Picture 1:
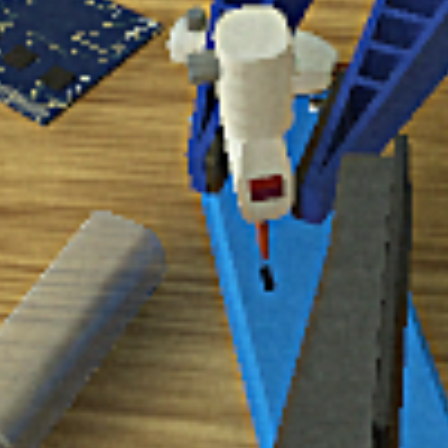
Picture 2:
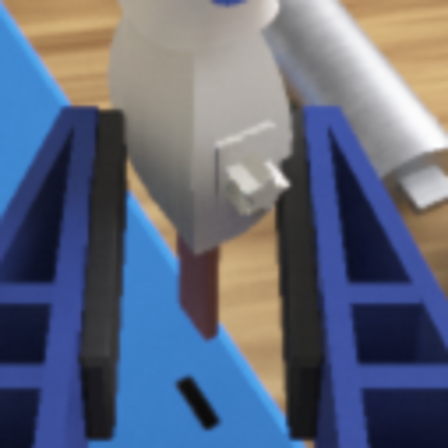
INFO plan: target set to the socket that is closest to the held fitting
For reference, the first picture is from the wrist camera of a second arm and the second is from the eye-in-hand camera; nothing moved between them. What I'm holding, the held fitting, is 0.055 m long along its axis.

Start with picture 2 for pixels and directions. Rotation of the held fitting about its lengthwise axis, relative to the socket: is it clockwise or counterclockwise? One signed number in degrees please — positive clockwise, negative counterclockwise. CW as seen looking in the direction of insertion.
0
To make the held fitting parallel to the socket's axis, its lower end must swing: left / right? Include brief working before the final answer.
Lower end at (198, 322)
30 mm back along its center line: (197, 78)
If it were straight, that would be at (226, 110)
The difference has a component of 33.3 px left
At about 13.0 px/mm, that's 33.3 / 13.0 = 2.6 mm
Its back end leans asin(2.6 / 30) = 5° that way, so its lower end points right
Answer: Left
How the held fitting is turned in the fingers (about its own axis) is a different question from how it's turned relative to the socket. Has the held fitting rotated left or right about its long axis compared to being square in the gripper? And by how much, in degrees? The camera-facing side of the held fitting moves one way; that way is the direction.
Right, 31°
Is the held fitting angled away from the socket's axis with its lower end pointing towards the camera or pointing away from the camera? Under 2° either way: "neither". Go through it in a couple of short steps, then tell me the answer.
If it were straight, the held fitting would be seen about 32° from end-on
It's seen about 38° from end-on
Its back end leans 38 - 32 = 6° away from the camera, so its lower end points towards the camera
Answer: Towards
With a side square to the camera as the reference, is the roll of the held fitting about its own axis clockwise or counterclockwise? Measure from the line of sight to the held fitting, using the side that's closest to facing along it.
Counterclockwise
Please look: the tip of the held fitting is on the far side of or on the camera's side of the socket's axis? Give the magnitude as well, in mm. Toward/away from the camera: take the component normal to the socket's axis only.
Far side, 2.2 mm
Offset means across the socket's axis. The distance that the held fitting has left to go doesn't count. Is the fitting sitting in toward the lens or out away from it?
out
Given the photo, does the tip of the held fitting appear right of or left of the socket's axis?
Left
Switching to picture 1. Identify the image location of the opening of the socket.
(267, 278)
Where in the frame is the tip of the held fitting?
(263, 249)
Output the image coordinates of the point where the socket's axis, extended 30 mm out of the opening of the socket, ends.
(256, 162)
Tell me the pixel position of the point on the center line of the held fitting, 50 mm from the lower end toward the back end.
(253, 58)
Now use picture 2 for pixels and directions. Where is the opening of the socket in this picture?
(197, 402)
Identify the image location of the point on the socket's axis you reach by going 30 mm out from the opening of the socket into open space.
(224, 218)
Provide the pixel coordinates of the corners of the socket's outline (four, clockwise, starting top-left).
(176, 383), (189, 376), (219, 422), (205, 429)
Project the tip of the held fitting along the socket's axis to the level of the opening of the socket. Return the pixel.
(190, 381)
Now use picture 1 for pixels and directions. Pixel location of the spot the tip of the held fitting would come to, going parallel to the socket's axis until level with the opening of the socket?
(267, 288)
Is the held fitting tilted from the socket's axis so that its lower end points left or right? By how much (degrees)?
Left, 1°
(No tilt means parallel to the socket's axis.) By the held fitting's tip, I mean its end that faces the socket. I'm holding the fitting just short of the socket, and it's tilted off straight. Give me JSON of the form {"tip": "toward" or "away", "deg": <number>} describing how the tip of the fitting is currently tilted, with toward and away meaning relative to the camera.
{"tip": "away", "deg": 8}
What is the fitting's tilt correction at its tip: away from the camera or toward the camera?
The tip needs 8° toward the camera.
